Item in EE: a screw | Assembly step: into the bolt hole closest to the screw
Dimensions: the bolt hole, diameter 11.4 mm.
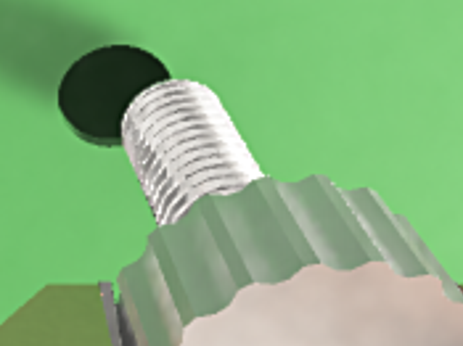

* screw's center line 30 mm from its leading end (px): (272, 327)
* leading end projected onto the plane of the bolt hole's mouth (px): (163, 99)
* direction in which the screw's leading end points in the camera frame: [-0.09, -0.53, 0.84]
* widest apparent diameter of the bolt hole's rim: 117 px
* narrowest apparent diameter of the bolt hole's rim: 101 px
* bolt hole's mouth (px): (115, 97)
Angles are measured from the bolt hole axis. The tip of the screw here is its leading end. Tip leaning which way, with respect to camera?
Toward the camera.
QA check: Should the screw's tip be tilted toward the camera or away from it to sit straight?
The tip should be tilted 1.8° away from the camera.
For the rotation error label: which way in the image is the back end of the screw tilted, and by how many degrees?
Right, 4.7°
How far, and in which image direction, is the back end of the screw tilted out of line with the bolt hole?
4.7° to the right
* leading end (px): (170, 122)
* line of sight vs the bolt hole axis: 29.2°
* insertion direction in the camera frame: [0.00, -0.53, 0.85]
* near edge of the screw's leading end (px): (159, 81)
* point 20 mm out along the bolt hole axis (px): (144, 211)
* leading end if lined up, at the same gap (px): (121, 120)
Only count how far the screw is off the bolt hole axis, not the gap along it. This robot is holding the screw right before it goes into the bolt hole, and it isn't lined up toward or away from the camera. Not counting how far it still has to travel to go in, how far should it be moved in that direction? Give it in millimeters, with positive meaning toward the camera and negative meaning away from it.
+1.7 mm
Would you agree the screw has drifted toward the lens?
No
